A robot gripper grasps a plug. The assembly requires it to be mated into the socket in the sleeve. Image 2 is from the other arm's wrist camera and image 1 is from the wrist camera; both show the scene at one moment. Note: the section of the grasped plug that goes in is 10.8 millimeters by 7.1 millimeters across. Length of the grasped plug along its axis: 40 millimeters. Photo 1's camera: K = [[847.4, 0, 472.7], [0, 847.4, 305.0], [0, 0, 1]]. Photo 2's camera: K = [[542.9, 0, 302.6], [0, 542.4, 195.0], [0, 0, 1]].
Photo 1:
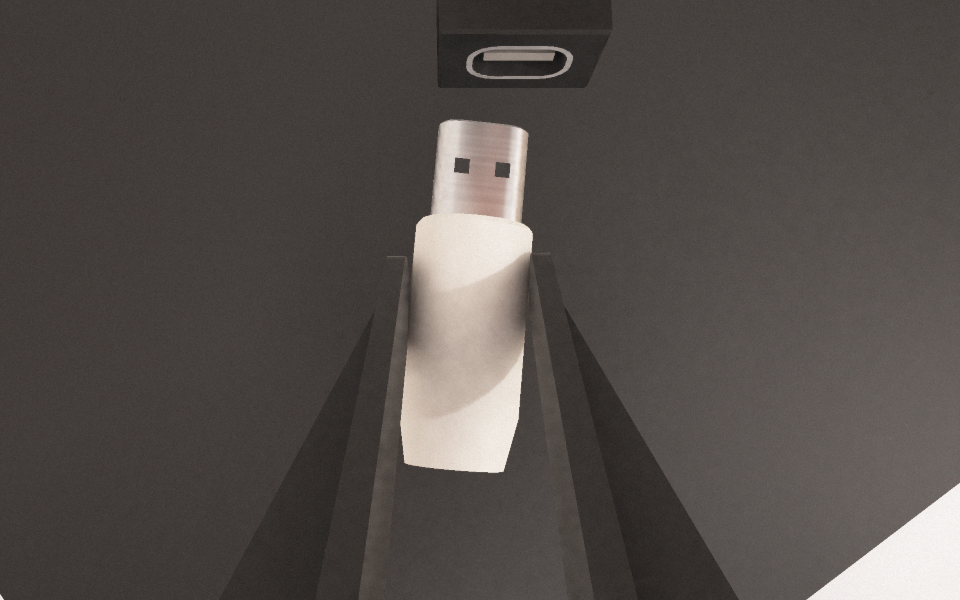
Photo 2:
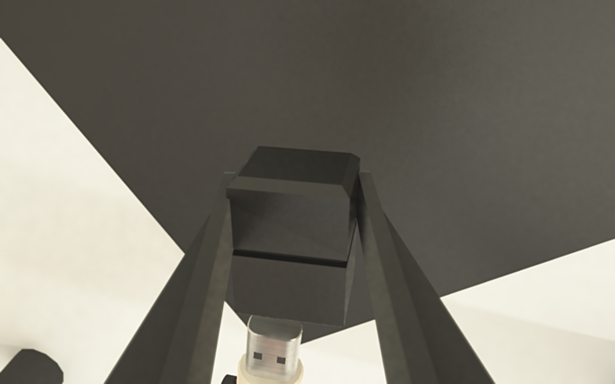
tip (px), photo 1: [483, 131]
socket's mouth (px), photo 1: [519, 63]
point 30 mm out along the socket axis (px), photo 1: [527, 305]
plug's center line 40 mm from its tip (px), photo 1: [454, 466]
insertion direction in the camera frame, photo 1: [-0.02, -0.99, 0.15]
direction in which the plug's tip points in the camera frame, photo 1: [0.09, -0.99, 0.12]
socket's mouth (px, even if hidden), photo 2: [297, 294]
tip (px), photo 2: [275, 325]
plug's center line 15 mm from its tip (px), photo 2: [269, 377]
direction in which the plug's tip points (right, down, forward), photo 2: [0.10, -0.86, -0.50]
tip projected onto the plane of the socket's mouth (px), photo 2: [274, 290]
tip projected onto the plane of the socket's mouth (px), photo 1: [481, 63]
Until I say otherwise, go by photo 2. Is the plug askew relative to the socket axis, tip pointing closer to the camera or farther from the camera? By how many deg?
closer, 3°
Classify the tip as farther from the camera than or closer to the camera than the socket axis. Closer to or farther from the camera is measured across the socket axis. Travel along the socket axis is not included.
farther
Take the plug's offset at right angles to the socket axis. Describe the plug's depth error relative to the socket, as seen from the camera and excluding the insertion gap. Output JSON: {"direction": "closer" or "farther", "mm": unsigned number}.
{"direction": "farther", "mm": 1.3}
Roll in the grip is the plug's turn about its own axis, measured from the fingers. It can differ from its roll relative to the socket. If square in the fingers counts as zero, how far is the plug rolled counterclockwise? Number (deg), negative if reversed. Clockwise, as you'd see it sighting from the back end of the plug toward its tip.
-5
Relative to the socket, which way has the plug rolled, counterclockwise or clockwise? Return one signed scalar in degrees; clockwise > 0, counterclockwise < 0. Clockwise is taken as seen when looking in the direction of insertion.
2
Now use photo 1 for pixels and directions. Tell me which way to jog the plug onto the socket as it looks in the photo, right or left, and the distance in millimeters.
Right, 4.6 millimeters
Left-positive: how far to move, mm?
-4.6 mm
